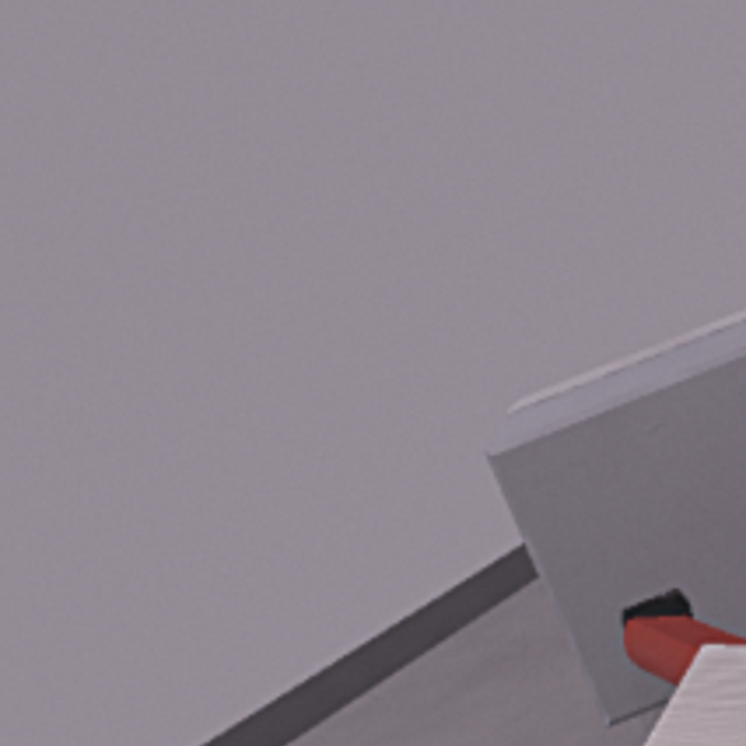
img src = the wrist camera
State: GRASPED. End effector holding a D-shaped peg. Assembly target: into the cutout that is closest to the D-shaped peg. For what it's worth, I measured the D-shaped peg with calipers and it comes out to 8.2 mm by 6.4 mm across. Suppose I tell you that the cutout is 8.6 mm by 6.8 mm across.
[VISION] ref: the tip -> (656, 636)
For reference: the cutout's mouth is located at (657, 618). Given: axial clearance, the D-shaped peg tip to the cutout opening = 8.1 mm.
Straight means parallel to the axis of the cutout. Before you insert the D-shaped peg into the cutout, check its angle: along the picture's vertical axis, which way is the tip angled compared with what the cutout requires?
Down

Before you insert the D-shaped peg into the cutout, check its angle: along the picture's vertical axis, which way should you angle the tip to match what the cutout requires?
Up

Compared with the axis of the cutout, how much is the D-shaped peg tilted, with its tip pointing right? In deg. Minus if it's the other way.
-19.3

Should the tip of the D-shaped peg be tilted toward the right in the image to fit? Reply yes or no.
yes

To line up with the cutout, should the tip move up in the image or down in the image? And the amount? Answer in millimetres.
up, 0.1 mm

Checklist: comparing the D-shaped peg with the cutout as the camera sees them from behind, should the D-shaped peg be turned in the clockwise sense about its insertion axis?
No
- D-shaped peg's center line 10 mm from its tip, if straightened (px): (653, 660)
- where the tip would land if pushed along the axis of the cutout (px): (657, 618)
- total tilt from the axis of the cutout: 20.4 deg
